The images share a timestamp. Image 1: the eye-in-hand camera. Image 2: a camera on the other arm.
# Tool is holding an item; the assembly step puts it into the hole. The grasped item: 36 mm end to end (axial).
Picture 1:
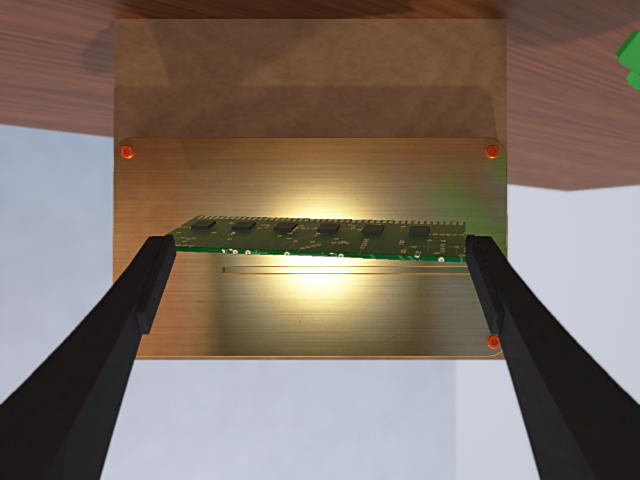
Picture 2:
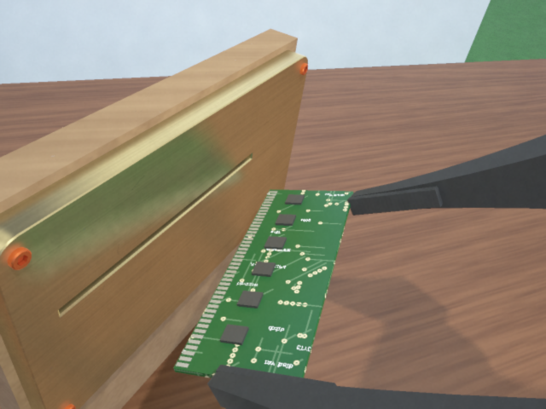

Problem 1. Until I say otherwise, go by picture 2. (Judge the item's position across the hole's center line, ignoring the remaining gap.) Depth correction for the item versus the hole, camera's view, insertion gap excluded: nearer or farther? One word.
nearer
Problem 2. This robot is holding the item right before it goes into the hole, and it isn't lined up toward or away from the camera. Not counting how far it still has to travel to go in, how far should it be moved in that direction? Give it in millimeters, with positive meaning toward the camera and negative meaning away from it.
+19 mm
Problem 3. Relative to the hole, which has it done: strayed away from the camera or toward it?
away
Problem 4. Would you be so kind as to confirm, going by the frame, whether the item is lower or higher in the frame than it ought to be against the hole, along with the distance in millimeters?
Lower, 4 mm
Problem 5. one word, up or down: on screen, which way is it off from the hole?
down
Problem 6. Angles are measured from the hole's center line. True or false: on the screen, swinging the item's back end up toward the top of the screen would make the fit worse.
True
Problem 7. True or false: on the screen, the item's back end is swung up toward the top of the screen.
True
